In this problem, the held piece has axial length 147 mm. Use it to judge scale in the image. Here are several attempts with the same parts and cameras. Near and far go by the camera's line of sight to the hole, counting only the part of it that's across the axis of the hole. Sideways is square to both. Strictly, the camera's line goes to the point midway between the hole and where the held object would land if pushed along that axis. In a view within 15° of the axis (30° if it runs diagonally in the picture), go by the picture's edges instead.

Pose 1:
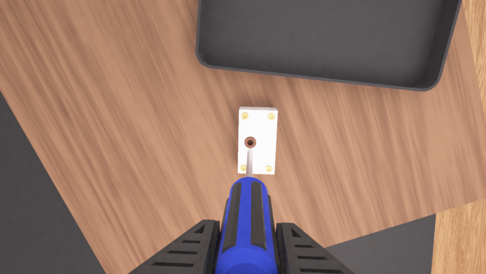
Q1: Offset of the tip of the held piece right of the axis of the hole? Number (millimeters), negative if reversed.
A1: 0.0

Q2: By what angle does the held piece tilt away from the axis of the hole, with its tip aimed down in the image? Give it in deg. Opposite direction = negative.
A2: 0

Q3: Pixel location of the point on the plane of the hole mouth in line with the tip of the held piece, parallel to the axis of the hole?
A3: (250, 142)

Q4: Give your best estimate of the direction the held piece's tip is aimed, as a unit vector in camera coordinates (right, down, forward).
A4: [0.03, -0.24, 0.97]

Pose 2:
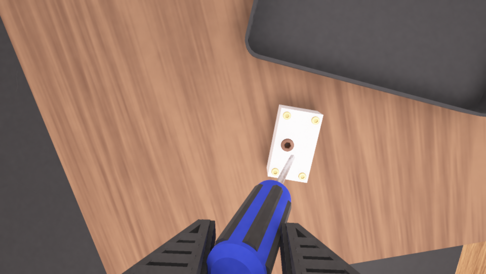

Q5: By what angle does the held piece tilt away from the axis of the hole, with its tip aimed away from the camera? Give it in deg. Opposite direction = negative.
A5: 9

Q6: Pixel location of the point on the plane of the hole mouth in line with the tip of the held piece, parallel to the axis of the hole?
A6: (290, 153)

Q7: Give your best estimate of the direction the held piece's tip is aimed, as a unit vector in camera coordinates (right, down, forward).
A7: [0.30, -0.20, 0.93]

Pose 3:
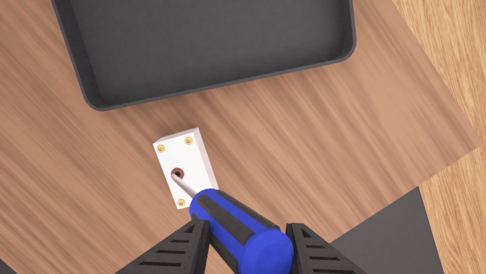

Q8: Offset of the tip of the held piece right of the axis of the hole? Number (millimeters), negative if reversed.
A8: -0.7

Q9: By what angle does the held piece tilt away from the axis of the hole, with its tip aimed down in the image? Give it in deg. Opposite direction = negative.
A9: 8

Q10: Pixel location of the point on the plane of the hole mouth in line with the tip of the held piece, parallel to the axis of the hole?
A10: (176, 172)

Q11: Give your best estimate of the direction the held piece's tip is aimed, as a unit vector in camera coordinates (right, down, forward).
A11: [-0.45, -0.07, 0.89]

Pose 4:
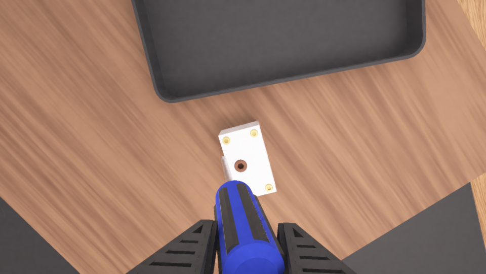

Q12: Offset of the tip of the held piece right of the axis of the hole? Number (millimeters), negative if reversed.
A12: -15.5

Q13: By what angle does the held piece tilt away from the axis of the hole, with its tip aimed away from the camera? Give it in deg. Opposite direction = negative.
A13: 5

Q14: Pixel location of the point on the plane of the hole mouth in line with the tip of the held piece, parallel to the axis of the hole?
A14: (224, 157)

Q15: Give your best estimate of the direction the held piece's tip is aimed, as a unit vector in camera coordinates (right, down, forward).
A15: [-0.14, -0.18, 0.97]

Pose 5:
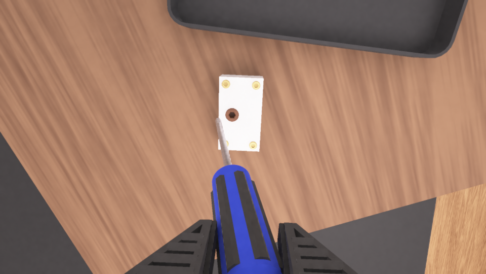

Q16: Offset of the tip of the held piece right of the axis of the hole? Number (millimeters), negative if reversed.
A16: -10.7

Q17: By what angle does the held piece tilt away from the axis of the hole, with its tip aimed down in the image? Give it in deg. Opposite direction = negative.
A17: -9

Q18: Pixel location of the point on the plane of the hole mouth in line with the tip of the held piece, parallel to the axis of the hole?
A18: (219, 118)

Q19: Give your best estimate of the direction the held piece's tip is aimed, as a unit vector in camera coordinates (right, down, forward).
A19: [-0.16, -0.44, 0.88]

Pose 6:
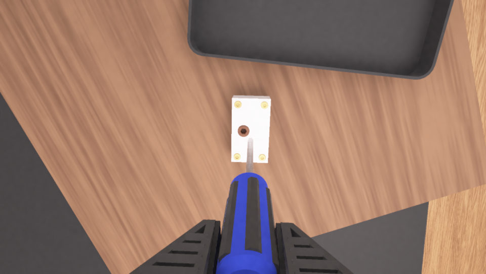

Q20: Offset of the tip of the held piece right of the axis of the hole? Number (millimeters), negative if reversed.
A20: 6.7

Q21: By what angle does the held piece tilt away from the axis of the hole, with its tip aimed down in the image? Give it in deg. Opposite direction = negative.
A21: -2

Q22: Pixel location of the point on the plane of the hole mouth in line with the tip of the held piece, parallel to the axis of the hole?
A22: (250, 131)

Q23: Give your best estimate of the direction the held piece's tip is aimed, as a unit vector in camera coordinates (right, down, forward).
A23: [0.04, -0.31, 0.95]

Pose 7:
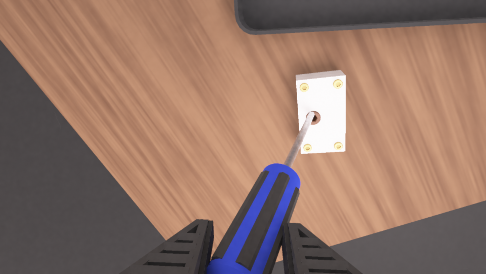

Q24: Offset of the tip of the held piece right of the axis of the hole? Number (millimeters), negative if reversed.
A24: -0.5

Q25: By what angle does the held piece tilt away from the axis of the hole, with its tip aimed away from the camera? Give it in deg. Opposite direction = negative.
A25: -2

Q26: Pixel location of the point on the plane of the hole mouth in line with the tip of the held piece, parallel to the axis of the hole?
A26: (311, 112)

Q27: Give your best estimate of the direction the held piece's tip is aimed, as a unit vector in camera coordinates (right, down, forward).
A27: [0.39, -0.48, 0.79]

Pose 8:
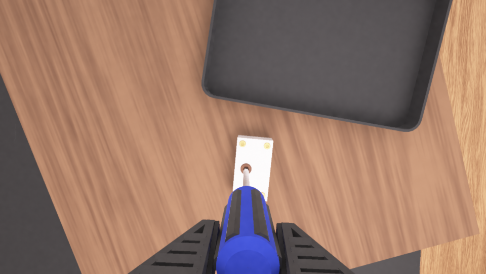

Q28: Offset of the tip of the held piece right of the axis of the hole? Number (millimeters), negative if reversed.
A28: 0.5

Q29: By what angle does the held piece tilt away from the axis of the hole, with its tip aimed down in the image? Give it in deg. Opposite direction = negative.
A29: 2

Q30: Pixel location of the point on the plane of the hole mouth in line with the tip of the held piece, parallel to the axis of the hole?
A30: (246, 161)

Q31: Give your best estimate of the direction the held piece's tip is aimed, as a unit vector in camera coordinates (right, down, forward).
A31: [0.01, -0.09, 1.00]
